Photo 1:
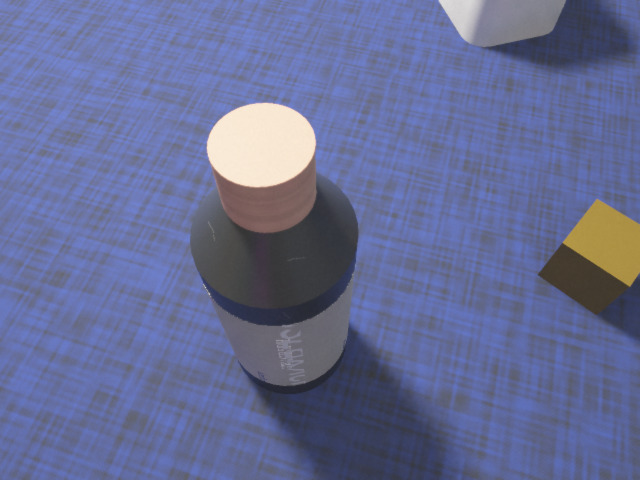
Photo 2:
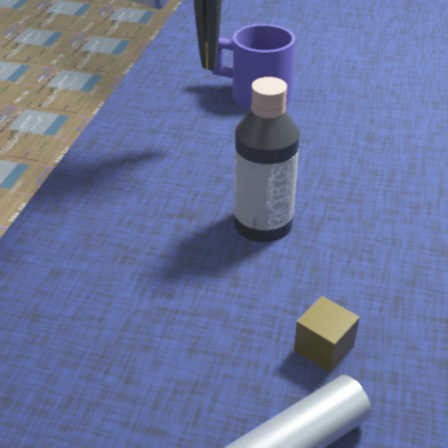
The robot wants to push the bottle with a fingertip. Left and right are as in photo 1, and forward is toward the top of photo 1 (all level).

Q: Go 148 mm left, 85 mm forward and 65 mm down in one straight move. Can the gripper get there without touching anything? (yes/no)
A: no
